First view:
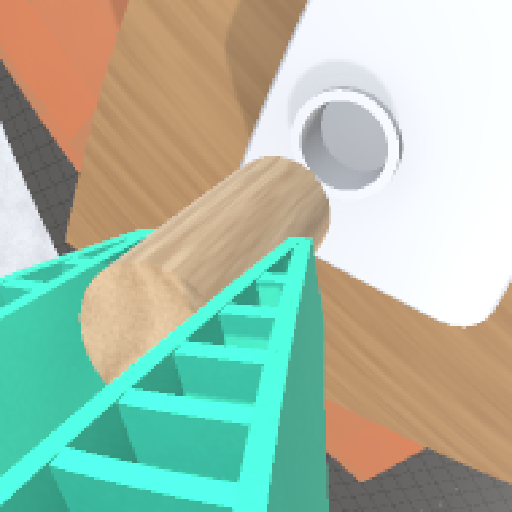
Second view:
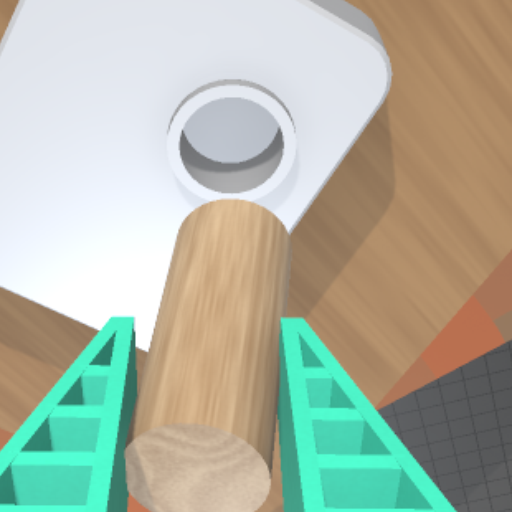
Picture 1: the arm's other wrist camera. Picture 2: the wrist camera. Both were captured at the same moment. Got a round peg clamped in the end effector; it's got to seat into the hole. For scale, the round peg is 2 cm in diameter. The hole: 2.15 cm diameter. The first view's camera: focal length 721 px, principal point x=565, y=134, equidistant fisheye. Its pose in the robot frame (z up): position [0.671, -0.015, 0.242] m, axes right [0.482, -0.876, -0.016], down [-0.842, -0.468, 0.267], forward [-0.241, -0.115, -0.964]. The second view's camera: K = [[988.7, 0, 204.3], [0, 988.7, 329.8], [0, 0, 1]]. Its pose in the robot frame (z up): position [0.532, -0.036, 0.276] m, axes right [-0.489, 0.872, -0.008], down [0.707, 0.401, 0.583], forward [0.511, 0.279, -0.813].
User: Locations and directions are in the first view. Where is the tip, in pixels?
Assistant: x=276, y=210
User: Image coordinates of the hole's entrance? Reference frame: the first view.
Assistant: x=343, y=146
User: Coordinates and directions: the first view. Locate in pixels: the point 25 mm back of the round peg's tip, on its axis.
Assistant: x=229, y=260
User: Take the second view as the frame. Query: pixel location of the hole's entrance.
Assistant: x=231, y=146
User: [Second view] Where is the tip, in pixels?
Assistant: x=233, y=248
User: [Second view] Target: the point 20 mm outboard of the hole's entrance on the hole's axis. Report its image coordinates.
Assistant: x=233, y=192
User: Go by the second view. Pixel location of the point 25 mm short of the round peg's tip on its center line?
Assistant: x=217, y=342
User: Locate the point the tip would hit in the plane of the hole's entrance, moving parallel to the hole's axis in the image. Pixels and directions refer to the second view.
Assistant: x=230, y=146
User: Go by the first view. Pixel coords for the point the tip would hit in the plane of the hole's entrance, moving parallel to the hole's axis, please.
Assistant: x=344, y=146
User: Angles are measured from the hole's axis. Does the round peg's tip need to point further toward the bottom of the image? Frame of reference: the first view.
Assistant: No
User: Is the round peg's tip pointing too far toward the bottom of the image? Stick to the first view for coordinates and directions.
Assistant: Yes
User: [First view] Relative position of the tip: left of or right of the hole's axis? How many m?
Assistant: 0.0002 m right
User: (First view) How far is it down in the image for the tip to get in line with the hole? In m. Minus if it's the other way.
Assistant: -0.0001
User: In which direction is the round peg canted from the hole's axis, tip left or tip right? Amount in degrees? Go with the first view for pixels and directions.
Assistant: 6° left
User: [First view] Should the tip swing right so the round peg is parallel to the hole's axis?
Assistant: Yes
